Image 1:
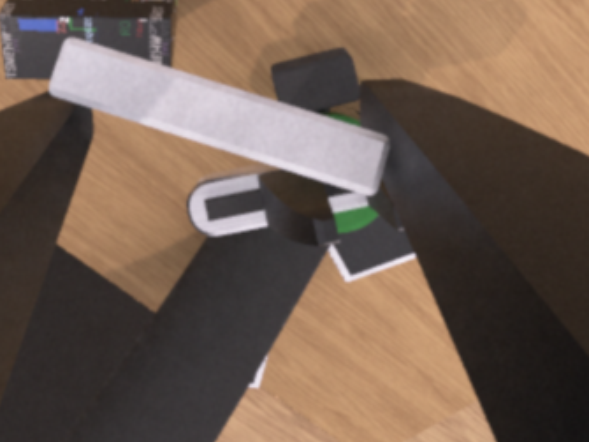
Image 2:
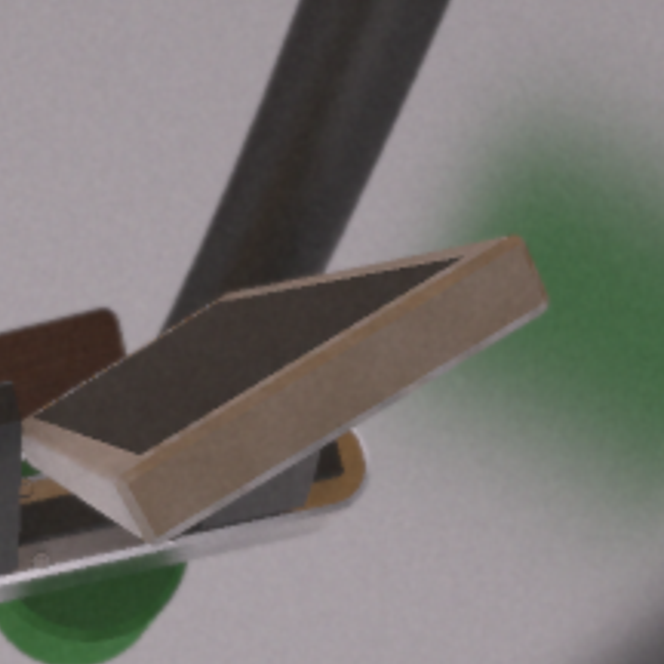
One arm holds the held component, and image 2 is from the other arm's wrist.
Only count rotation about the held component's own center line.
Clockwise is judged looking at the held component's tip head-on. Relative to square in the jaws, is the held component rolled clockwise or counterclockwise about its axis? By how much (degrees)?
Counterclockwise, 19°
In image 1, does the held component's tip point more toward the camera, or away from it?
Away
